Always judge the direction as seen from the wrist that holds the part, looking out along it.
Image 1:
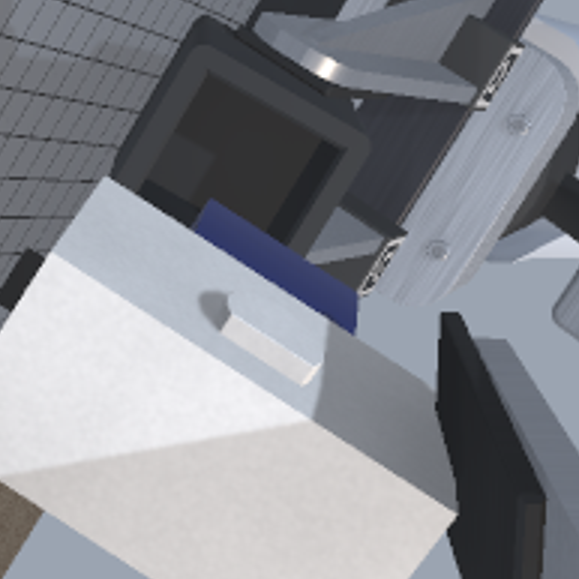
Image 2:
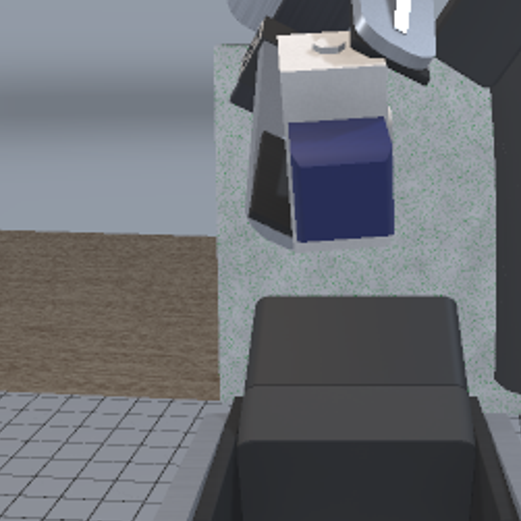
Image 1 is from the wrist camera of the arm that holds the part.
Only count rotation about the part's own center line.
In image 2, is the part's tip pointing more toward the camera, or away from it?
Toward
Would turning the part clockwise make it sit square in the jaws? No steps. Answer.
No
